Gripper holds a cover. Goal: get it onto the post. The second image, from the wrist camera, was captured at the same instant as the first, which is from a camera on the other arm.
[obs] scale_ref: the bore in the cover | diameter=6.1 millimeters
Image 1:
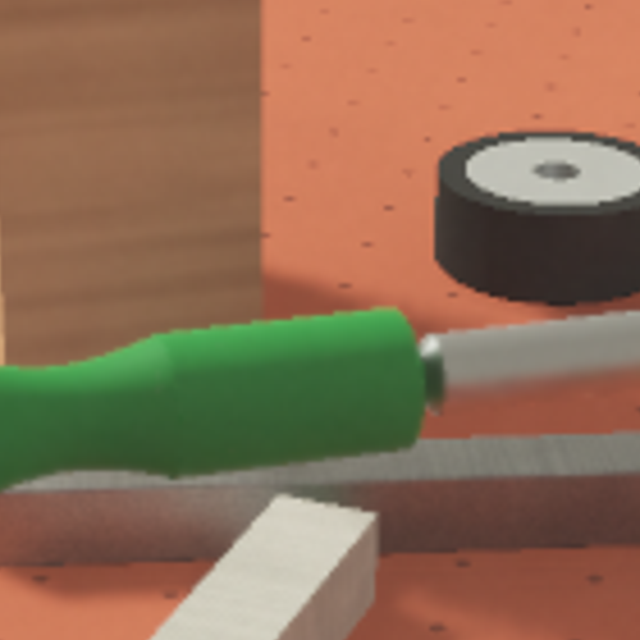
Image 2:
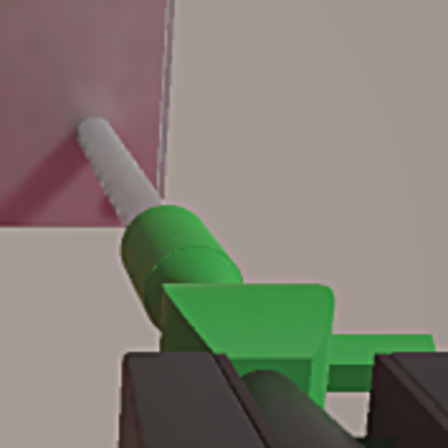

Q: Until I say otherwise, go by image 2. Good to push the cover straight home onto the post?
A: Yes. It's lined up and straight, so slide it straight on.
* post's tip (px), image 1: (418, 376)
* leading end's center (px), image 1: (403, 378)
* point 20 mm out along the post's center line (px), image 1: (139, 410)
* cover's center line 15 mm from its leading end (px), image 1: (195, 403)
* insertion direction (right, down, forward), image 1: [0.96, -0.15, 0.23]
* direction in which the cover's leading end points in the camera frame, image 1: [0.96, -0.15, 0.23]
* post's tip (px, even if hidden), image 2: (163, 244)
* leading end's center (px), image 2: (164, 247)
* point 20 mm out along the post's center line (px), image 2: (197, 299)
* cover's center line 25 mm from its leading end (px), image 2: (209, 320)
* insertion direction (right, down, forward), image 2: [0.00, -0.31, 0.95]
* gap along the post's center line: 1.1 mm
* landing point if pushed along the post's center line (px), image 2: (163, 244)
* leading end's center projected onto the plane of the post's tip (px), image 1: (418, 376)
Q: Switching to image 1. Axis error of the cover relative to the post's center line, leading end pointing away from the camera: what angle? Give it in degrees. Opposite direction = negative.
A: 0
